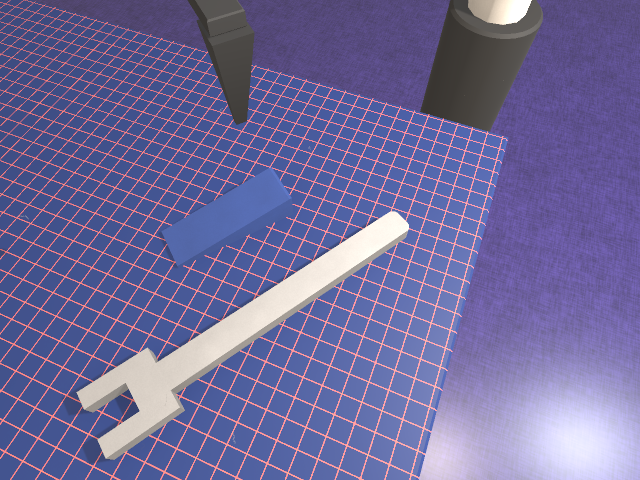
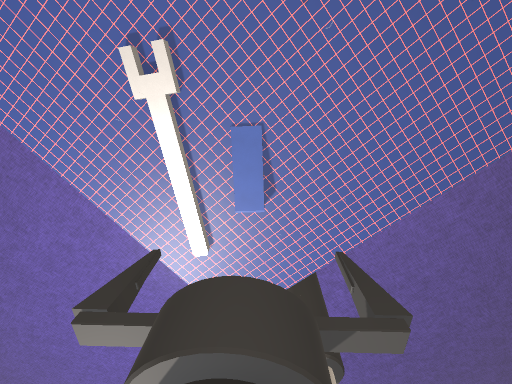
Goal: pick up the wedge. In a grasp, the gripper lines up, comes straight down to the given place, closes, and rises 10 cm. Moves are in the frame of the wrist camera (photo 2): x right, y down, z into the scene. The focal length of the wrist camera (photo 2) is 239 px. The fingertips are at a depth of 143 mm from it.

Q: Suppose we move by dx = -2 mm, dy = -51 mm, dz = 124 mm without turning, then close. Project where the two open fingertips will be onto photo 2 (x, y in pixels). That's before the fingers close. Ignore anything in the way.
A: (202, 179) and (296, 179)

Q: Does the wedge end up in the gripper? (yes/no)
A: yes

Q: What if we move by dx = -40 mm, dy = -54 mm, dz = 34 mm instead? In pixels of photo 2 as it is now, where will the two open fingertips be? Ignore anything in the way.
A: (125, 168) and (264, 168)

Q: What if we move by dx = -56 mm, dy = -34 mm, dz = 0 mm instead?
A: (69, 196) and (240, 196)

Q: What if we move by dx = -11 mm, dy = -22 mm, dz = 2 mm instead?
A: (144, 215) and (315, 217)

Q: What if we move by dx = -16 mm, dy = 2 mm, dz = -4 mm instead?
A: (131, 257) and (310, 260)
